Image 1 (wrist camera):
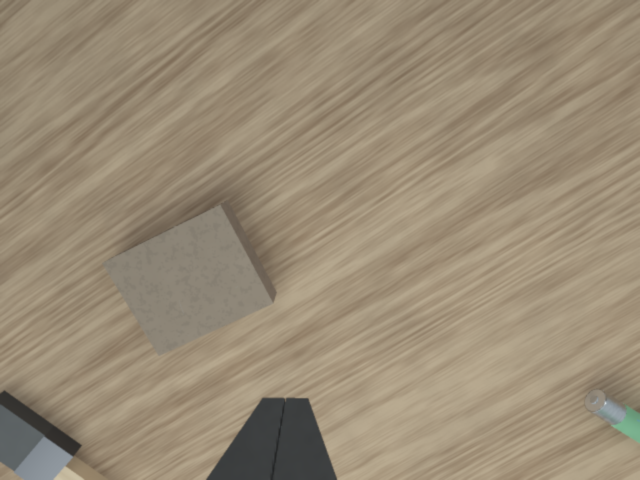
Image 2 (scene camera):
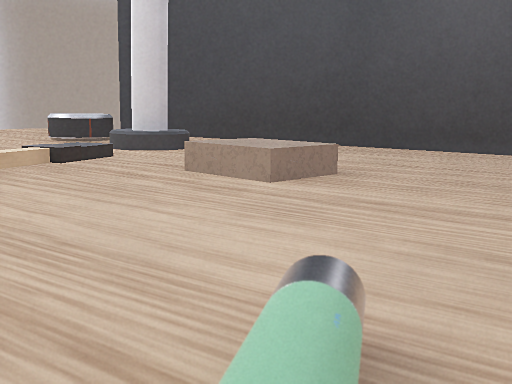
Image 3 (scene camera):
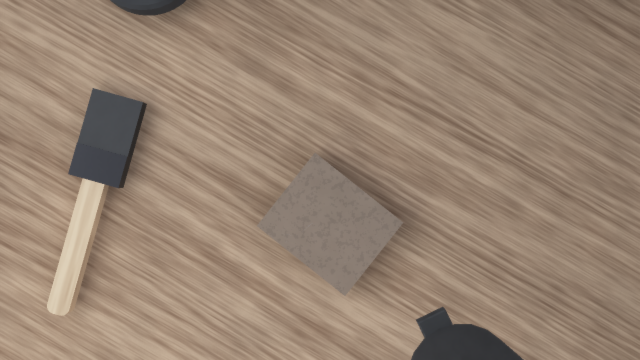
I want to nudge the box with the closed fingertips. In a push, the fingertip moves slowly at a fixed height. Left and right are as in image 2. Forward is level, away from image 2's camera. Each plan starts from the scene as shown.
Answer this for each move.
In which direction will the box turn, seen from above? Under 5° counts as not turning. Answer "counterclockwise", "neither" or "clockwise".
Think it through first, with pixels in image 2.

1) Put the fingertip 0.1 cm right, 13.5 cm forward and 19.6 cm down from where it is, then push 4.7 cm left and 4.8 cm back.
Center of mass: (260, 157)
Path: (317, 154) to (263, 159)
Looking along the push, its line passes 1.2 cm right of the center of mass.
Pushing on the right turns it counterclockwise.
Answer: counterclockwise

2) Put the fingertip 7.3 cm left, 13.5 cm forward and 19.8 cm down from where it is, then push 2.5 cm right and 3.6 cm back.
Center of mass: (260, 157)
Path: (231, 156) to (260, 160)
Looking along the push, its line passes 1.9 cm left of the center of mass.
Pushing on the left turns it clockwise.
Answer: clockwise

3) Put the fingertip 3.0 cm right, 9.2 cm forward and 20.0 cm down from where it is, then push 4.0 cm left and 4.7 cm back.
Center of mass: (260, 157)
Path: (360, 164) to (316, 171)
Looking along the push, its line passes 4.5 cm left of the center of mass.
Pushing on the left turns it clockwise.
Answer: clockwise

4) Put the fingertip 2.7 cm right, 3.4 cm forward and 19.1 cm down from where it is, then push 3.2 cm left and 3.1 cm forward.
Center of mass: (260, 157)
Path: (372, 161) to (320, 156)
Looking along the push, its line passes 2.9 cm right of the center of mass.
Pushing on the right turns it counterclockwise.
Answer: counterclockwise

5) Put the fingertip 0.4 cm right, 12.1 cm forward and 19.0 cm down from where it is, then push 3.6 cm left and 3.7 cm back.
Center of mass: (260, 157)
Path: (323, 148) to (282, 151)
Looking along the push, its line passes 0.1 cm left of the center of mass.
That leaves almost no lever to turn it.
Answer: neither
